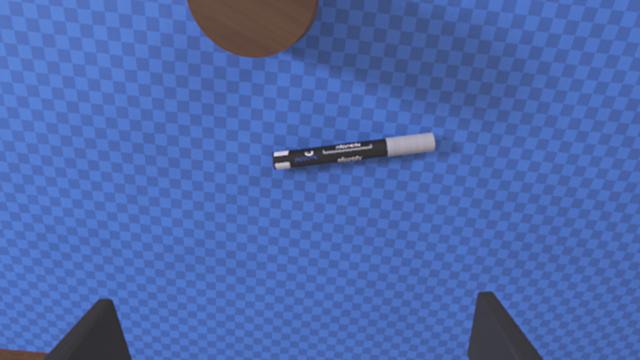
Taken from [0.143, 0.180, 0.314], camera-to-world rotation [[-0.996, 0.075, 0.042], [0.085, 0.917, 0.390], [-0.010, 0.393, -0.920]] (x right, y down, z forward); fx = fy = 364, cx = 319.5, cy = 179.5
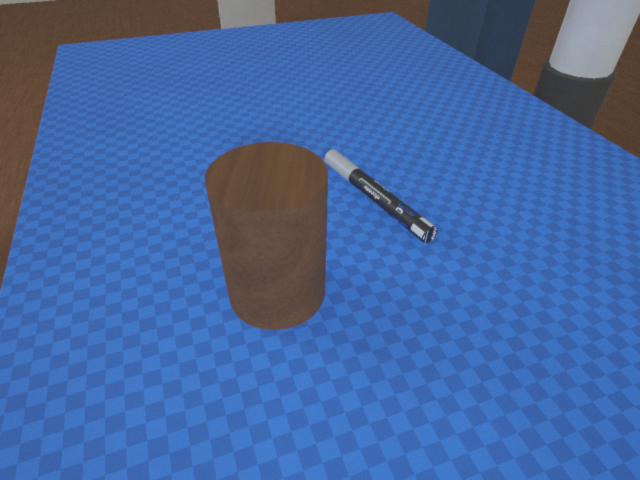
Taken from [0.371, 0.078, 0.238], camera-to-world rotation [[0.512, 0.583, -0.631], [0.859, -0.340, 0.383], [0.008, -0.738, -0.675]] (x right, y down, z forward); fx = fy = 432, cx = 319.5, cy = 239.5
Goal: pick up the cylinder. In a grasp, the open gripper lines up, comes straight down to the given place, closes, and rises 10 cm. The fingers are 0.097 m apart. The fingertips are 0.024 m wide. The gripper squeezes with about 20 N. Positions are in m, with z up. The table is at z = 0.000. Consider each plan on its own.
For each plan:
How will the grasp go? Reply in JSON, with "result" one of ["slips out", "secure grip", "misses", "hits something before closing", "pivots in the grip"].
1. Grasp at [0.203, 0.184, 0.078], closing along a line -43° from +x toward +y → {"result": "slips out"}
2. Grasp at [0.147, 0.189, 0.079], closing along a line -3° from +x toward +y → {"result": "hits something before closing"}
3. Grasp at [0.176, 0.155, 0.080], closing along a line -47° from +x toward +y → {"result": "secure grip"}
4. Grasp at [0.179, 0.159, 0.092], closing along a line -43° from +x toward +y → {"result": "secure grip"}
